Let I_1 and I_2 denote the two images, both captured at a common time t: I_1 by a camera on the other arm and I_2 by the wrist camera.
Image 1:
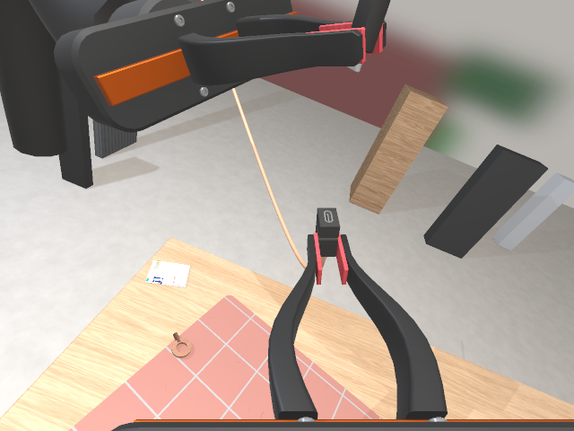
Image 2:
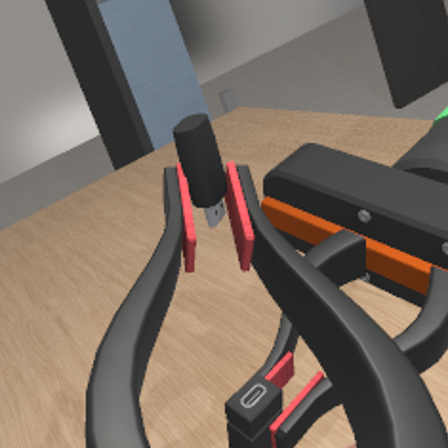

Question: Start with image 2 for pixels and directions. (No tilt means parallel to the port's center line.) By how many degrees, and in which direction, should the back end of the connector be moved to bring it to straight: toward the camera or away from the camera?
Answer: 7.5°, toward the camera

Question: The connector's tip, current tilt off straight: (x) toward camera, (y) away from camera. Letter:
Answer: x

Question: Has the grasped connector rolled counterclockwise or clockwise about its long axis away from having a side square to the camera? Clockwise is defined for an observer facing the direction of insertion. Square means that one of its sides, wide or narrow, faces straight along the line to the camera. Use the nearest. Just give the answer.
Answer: Clockwise

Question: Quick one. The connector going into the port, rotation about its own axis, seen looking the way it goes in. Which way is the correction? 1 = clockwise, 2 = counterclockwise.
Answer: 1

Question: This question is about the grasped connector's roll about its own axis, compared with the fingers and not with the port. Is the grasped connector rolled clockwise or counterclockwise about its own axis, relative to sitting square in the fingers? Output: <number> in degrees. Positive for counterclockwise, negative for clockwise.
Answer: -32.1

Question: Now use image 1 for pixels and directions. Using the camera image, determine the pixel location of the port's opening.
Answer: (328, 216)

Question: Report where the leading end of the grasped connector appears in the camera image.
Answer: (352, 69)

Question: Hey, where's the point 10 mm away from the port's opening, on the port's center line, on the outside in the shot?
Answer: (330, 200)

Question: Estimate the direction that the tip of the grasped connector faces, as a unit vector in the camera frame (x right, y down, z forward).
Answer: [-0.21, 0.78, 0.59]

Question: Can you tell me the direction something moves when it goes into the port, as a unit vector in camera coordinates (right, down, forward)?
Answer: [0.00, 0.79, 0.62]

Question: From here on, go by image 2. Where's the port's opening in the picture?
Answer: (253, 395)

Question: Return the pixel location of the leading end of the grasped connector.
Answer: (217, 219)

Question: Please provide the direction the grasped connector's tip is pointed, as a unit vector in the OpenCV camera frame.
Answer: [0.29, 0.90, 0.32]

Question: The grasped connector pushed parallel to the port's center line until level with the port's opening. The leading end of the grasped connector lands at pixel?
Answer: (234, 398)

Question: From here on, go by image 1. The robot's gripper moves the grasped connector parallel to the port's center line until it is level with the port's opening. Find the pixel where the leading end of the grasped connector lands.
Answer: (334, 211)

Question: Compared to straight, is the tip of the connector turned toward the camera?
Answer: Yes

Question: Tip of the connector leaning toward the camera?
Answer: Yes
